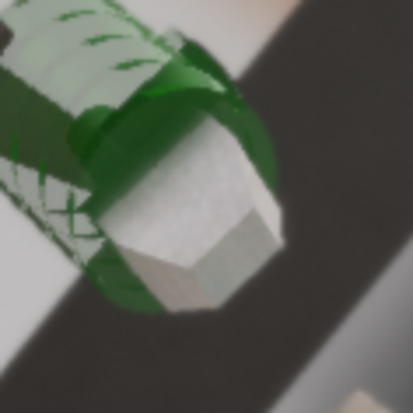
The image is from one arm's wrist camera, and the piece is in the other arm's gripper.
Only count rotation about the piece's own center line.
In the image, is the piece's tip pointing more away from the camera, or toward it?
toward
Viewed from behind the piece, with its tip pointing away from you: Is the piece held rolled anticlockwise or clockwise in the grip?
anticlockwise
